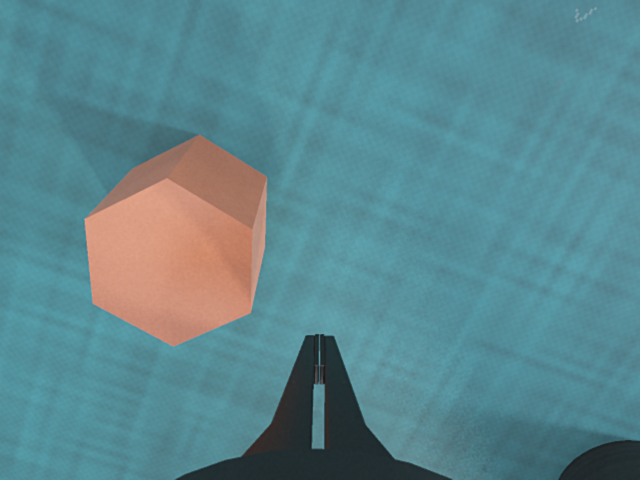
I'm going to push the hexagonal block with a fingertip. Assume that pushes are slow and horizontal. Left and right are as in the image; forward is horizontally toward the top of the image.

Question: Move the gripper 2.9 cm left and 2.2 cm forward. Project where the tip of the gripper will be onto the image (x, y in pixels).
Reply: (212, 272)

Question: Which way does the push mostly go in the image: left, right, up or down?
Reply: left

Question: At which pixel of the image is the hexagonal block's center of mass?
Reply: (187, 234)

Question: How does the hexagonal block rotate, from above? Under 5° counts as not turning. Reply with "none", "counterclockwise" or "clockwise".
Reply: none

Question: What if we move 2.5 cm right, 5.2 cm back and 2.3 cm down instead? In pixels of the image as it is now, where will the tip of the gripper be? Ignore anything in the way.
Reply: (391, 432)

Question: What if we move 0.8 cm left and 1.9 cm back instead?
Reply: (293, 396)

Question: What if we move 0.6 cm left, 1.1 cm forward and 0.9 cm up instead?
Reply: (298, 325)
